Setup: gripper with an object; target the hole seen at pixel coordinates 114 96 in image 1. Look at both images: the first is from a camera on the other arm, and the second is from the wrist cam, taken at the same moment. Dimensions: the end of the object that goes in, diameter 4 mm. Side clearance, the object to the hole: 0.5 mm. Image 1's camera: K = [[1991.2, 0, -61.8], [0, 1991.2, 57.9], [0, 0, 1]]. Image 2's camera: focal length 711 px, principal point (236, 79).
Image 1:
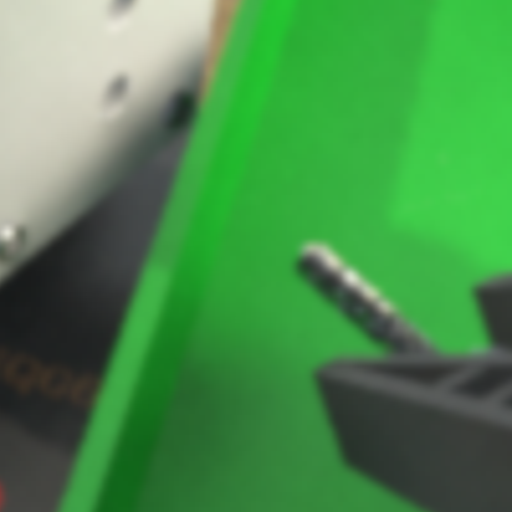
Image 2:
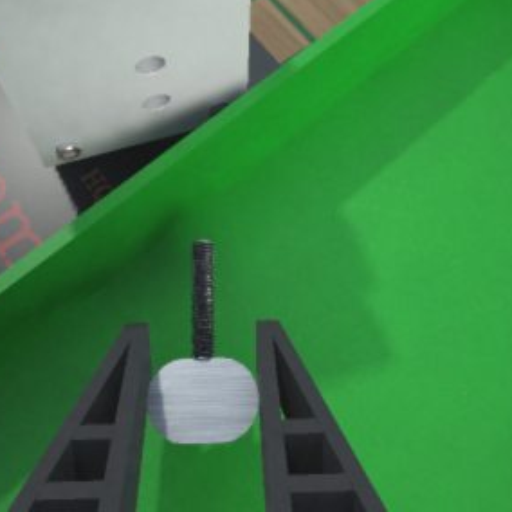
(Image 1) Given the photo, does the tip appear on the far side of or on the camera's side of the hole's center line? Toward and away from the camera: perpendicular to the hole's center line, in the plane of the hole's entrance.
Far side
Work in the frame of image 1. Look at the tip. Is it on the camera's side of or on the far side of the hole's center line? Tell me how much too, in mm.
Far side, 7.4 mm
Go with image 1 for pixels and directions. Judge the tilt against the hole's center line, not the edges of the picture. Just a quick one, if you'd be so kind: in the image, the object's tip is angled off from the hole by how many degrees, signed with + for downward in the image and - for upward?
-10°
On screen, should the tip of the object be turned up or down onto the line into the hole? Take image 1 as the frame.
down
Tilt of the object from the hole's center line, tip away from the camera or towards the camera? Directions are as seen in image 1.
Away
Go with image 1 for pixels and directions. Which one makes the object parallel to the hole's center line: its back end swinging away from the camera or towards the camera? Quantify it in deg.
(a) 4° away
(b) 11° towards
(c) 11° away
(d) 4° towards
c
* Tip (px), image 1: (307, 259)
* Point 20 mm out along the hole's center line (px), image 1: (271, 182)
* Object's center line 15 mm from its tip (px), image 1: (409, 349)
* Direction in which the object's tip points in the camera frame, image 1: [-0.54, -0.52, 0.66]
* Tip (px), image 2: (202, 243)
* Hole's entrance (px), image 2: (157, 102)
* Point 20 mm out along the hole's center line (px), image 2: (184, 202)
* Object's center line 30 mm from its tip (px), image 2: (203, 435)
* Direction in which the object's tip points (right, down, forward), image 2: [-0.03, -0.85, 0.53]
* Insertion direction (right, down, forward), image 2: [-0.28, -0.82, 0.50]
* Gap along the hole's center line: 24.7 mm
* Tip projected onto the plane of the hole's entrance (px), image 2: (169, 123)
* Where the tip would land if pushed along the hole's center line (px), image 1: (118, 151)
